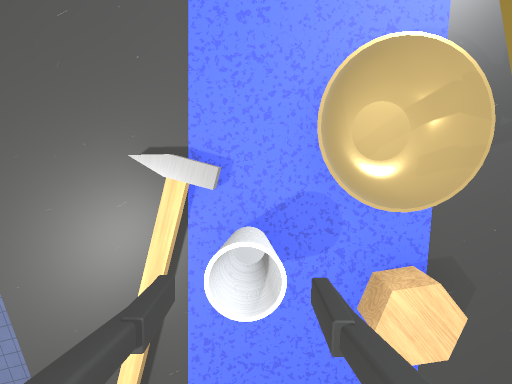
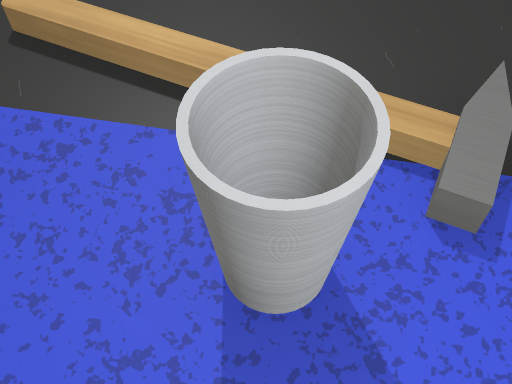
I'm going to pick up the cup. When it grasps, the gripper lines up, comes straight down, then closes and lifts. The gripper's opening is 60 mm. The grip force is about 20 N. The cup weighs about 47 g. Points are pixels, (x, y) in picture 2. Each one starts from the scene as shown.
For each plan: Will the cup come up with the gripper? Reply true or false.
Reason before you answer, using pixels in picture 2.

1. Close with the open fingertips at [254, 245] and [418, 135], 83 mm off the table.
Way in: clear.
The fingers overlap it by 6 mm from their tips.
They meet a corner or a slope.
That's too steep for friction to hold.
Answer: false

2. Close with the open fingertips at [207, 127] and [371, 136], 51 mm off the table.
Way in: clear.
The fingers overlap it by 38 mm from their tips.
They meet a corner or a slope.
That's too steep for friction to hold.
Answer: false
